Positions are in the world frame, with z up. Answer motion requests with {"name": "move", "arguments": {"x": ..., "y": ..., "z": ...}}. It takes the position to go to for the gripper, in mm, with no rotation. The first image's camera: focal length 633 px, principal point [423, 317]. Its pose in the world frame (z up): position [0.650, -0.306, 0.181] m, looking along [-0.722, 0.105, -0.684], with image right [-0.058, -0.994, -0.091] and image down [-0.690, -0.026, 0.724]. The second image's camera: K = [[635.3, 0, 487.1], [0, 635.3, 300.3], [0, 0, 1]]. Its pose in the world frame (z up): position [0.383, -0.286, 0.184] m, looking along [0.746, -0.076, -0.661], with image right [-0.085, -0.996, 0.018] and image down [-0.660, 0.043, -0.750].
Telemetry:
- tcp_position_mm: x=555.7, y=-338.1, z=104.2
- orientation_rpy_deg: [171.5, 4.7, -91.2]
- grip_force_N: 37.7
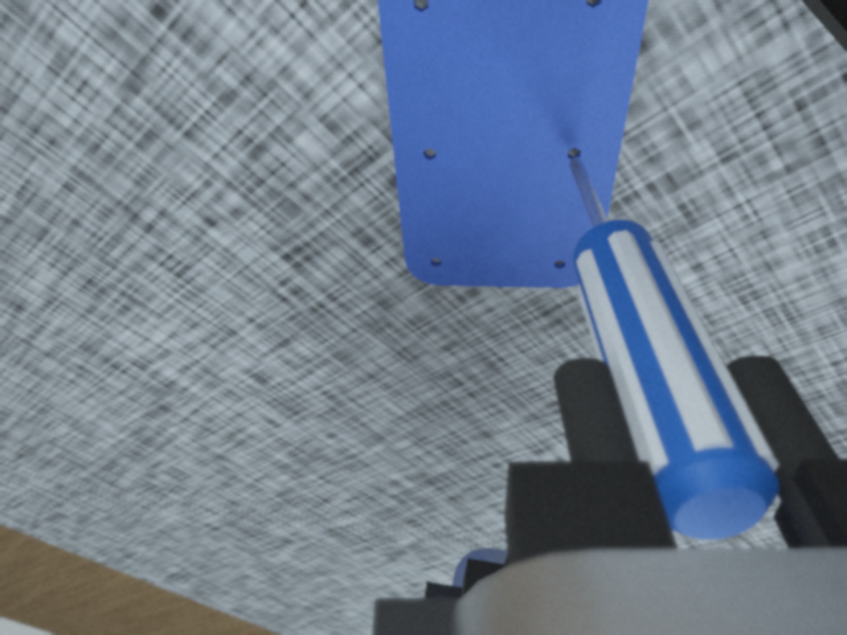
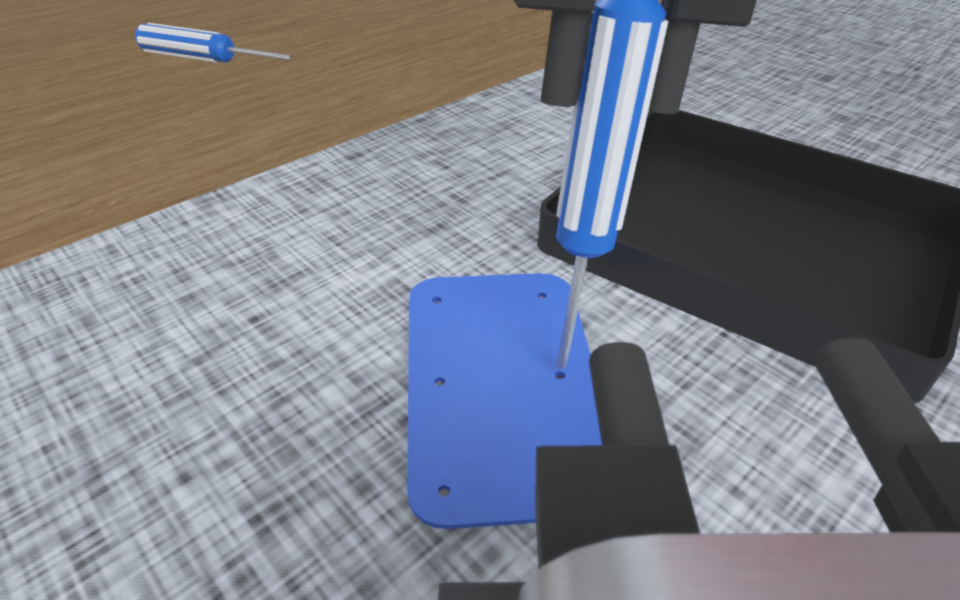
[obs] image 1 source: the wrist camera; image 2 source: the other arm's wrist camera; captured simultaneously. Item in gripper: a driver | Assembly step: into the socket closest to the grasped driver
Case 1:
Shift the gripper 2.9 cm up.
{"name": "move", "arguments": {"x": 555.7, "y": -338.1, "z": 133.2}}

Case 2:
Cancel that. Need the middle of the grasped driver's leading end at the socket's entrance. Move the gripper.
{"name": "move", "arguments": {"x": 555.5, "y": -338.1, "z": 99.5}}
